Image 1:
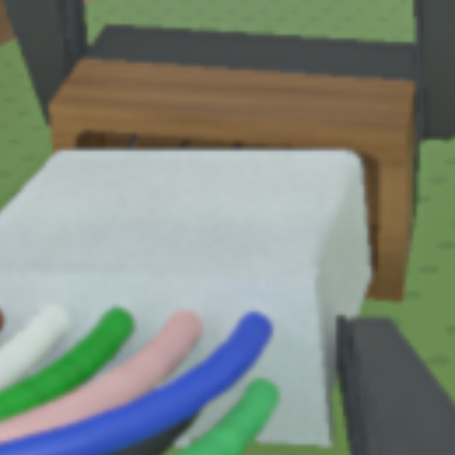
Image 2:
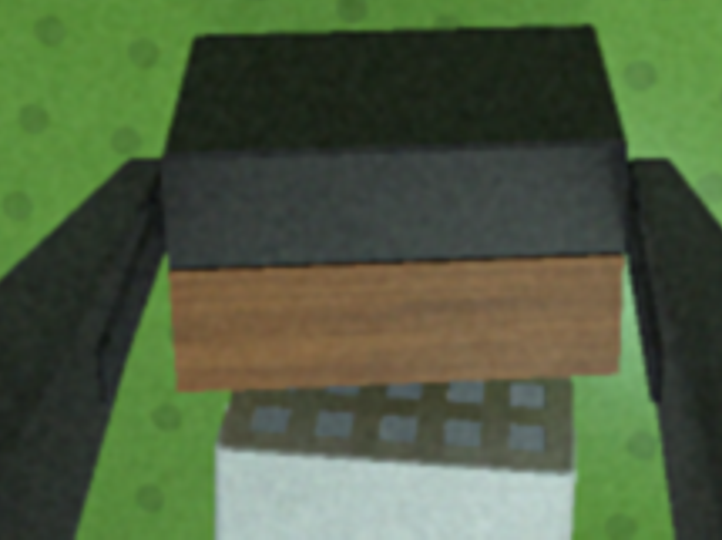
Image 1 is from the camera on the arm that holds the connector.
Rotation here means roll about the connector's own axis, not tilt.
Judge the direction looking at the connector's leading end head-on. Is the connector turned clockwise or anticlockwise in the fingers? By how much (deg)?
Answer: Clockwise, 5.1°
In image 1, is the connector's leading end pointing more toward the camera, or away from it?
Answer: Away
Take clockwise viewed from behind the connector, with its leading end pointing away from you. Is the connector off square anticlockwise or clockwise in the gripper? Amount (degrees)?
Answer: Anticlockwise, 5.1°
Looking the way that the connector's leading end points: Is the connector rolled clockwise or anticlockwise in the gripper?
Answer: Anticlockwise
